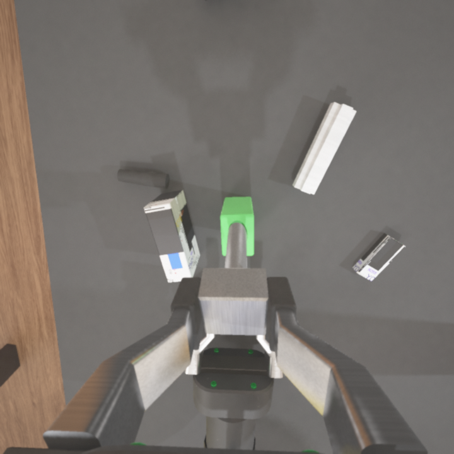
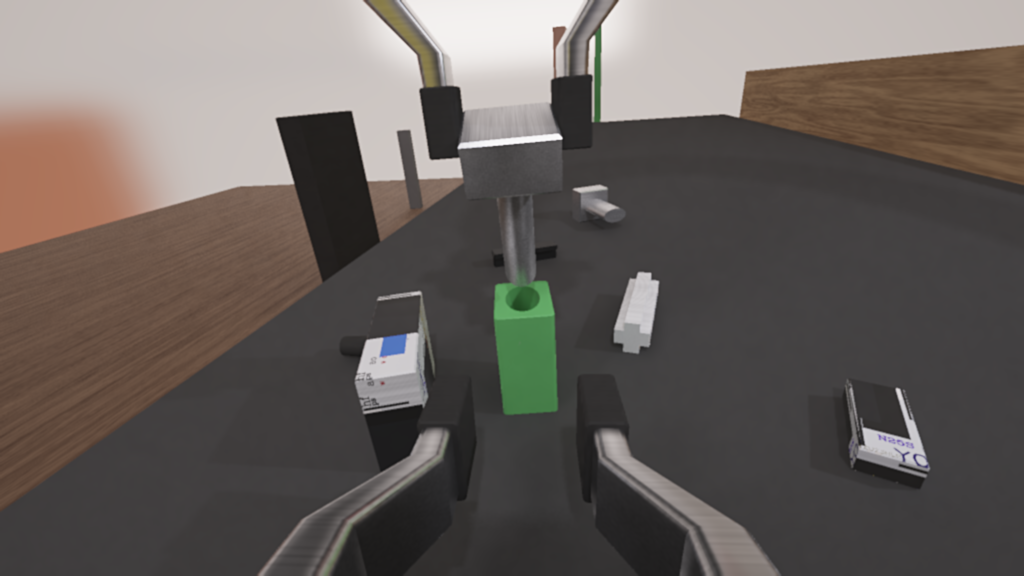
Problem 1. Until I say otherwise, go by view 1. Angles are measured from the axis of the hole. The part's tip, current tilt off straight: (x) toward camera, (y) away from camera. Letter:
x
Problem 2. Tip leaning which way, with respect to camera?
Toward the camera.
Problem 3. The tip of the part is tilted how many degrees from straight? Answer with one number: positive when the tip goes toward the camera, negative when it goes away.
+17°
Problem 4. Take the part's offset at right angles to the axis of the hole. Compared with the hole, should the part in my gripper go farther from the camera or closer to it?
It should go farther from the camera.
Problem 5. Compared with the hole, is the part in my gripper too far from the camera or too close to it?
It's too close to the camera.
